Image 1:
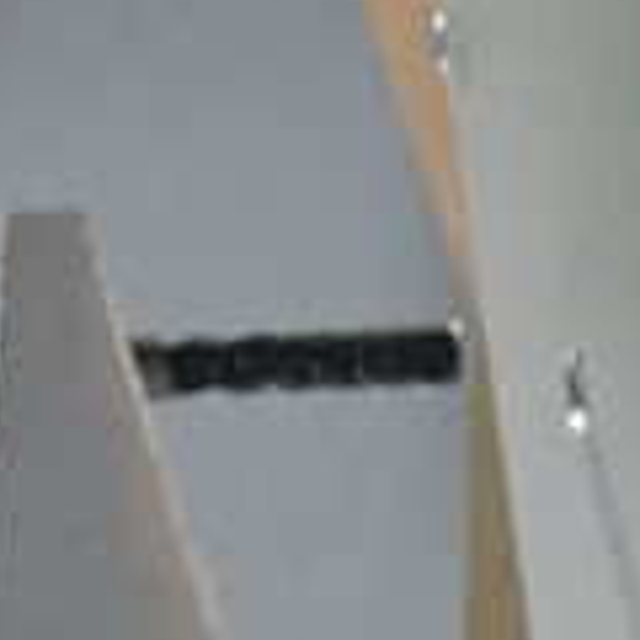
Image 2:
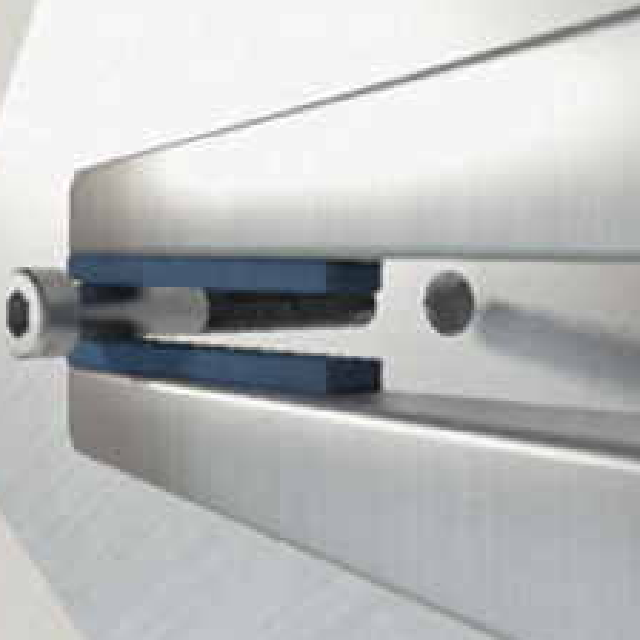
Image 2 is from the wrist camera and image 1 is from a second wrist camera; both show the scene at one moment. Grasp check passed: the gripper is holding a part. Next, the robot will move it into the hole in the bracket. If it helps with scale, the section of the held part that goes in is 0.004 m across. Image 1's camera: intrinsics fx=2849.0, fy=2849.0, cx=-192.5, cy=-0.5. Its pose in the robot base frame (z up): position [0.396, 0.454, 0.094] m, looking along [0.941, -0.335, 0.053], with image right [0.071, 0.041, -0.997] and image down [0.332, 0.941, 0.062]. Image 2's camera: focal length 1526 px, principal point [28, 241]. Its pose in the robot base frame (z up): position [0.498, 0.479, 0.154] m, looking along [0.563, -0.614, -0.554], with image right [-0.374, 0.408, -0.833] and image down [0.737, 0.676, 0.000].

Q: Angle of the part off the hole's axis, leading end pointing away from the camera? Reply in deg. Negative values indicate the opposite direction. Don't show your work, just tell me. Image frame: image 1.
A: -1
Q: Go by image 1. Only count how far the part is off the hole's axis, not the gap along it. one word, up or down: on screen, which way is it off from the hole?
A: up
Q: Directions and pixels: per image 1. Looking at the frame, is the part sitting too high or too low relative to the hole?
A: Too high
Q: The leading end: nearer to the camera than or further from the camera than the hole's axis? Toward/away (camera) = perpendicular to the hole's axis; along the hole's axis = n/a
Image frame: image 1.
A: further
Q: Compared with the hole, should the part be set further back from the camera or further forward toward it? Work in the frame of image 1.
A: Further forward
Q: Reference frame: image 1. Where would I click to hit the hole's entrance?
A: [575, 386]
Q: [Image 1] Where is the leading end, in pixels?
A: [458, 354]
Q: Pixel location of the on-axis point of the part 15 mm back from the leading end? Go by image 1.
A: [195, 366]
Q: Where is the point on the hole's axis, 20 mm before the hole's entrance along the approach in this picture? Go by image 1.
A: [217, 406]
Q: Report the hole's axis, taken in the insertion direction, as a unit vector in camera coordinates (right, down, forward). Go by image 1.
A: [1.00, -0.06, -0.05]
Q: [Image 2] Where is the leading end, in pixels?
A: [361, 303]
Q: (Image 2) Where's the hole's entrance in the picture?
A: [449, 303]
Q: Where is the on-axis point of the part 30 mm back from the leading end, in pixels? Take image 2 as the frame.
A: [34, 313]
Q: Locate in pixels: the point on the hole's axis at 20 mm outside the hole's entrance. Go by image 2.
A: [255, 309]
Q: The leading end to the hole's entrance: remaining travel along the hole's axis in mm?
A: 5.8 mm
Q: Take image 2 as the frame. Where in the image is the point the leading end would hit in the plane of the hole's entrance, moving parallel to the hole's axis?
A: [413, 301]
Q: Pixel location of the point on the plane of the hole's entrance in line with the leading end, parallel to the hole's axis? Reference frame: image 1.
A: [561, 349]
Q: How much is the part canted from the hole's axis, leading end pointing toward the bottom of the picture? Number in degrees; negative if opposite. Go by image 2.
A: 0
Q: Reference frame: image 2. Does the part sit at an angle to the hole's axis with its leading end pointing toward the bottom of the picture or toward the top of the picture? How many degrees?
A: 0 degrees
